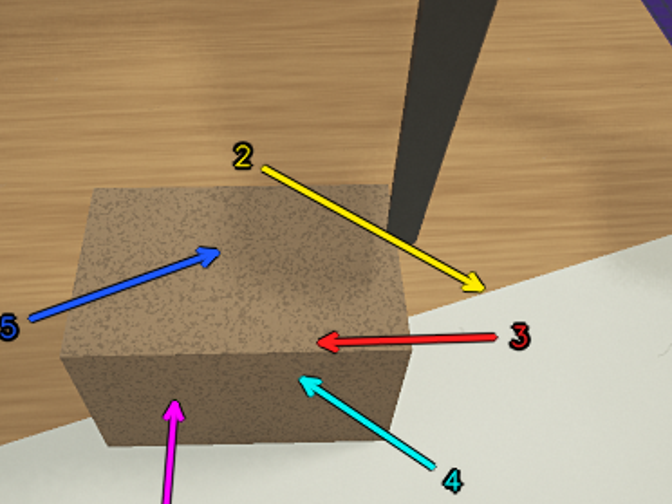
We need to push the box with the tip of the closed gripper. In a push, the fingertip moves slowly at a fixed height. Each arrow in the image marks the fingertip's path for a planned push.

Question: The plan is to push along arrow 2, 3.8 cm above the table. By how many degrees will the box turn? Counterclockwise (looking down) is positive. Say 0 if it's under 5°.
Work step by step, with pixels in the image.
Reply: The push goes from (264, 168) to (480, 288).
In the image, it goes mostly right.
The center of mass is at (244, 318). Projected to the push's height, it's at (243, 300).
The push's line passes above the center of mass.
Pushing right, above the center of mass, turns it clockwise.
Answer: -19
